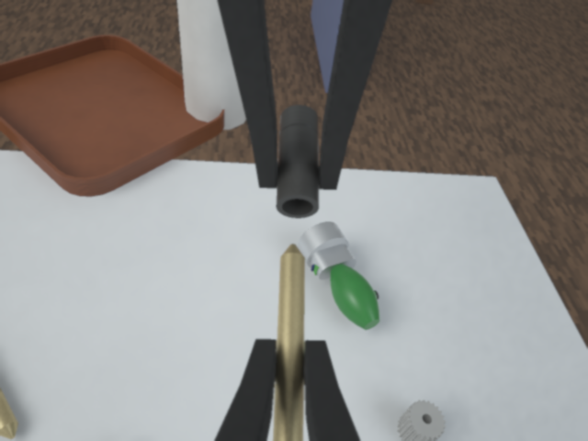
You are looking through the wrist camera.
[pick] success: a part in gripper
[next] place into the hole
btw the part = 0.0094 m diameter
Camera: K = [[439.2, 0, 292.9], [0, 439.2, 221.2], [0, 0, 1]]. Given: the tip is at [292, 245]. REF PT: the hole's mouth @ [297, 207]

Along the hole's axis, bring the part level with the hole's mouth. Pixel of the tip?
[293, 213]
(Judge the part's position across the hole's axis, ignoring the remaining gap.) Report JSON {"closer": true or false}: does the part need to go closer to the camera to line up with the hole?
{"closer": true}
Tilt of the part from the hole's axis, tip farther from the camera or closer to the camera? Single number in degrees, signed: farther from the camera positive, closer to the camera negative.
0
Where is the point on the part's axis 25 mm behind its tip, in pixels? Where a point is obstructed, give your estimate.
[291, 308]
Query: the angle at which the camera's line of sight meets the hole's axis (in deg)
57
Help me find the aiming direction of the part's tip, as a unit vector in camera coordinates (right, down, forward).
[0.02, -0.86, 0.51]
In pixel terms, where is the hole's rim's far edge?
[297, 215]
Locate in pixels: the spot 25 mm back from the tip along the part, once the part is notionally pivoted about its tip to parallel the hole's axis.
[291, 308]
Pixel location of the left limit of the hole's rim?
[281, 206]
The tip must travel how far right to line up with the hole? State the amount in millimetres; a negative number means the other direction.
1
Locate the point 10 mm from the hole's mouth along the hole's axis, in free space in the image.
[297, 229]
